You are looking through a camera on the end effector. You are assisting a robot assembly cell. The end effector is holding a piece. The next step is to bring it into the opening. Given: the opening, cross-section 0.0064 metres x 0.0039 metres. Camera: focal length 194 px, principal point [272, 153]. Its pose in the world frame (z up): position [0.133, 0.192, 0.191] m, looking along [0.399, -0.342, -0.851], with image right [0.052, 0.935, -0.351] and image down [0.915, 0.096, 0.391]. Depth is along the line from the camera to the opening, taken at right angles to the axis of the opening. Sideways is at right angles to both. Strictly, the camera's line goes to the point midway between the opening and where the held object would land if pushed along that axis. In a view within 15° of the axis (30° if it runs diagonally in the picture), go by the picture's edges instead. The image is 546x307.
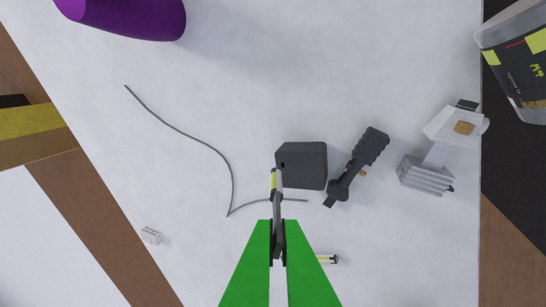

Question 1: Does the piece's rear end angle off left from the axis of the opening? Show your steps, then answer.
Leading end at [275, 168]
50 mm back along its center line: [276, 203]
If it were straight, that would be at [251, 201]
The difference has a component of 21.6 px right
At about 1.47 px/mm, that's 21.6 / 1.47 = 14.7 mm
Its rear end leans asin(14.7 / 50) = 17° that way, so its leading end points left
Answer: no
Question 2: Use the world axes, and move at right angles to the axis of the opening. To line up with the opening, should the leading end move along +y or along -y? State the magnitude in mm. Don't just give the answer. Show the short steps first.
Move right ≈ 3.5 mm, along [0.55, 0.84, 0.00]
Move to the far side ≈ 4.3 mm, along [0.84, -0.55, 0.00]
y: 3.5 × 0.84 + 4.3 × -0.55 = 0.6 mm
Answer: +y, 0.6 mm
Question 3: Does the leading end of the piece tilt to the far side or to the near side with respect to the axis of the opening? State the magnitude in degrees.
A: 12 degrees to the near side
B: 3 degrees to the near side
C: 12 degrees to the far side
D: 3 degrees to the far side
C
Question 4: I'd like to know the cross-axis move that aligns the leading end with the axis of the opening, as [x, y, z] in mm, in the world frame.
[5.5, 0.6, 0.0]
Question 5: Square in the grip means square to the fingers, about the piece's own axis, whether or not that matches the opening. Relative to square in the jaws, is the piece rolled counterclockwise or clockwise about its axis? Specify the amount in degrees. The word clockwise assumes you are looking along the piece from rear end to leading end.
Unclear from this view: probably between 41 degrees clockwise and 8 degrees counterclockwise. I'd look again from closer, or from another side.
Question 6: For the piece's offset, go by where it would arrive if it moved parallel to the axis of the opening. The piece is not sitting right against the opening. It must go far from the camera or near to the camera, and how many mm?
Far from the camera, by 4.3 mm.
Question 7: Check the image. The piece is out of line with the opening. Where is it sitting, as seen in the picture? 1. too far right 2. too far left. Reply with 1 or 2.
2
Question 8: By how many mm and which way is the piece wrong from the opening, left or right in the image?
3.5 mm left
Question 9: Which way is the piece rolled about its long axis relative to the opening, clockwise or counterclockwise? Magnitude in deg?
Can't tell exactly from this view: somewhere between 56 degrees clockwise and 7 degrees clockwise. I'd look again from closer, or from another side.
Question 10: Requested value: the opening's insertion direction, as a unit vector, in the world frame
[0.00, 0.00, -1.00]
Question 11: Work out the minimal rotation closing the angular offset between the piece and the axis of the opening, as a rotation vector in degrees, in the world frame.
[21, 0, 0]
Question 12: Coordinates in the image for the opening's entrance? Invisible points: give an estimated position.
[282, 165]
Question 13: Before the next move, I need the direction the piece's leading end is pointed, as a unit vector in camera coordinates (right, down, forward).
[0.00, -0.40, 0.92]
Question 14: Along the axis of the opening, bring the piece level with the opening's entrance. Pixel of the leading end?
[282, 160]
